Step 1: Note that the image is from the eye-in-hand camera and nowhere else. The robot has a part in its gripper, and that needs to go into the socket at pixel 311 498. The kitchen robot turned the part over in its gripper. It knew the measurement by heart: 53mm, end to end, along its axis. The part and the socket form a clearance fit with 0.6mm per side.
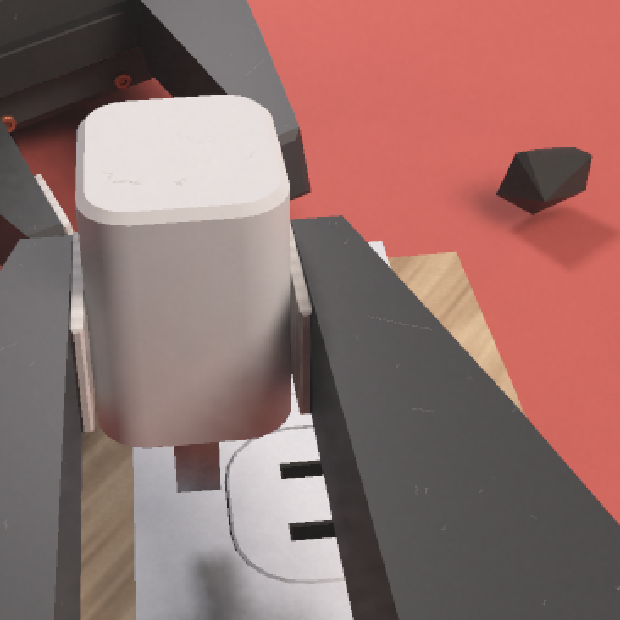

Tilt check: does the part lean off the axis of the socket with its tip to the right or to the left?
left
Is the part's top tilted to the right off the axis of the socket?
yes
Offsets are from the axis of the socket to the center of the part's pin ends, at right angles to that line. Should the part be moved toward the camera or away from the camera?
away from the camera
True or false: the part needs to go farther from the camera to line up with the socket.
True
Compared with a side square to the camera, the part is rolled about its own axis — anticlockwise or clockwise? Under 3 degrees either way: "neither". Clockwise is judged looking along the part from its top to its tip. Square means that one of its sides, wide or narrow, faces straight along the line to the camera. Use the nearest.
neither
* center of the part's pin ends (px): x=195, y=457
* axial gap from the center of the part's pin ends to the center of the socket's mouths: 12.1 mm
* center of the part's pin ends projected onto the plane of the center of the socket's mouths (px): x=201, y=516
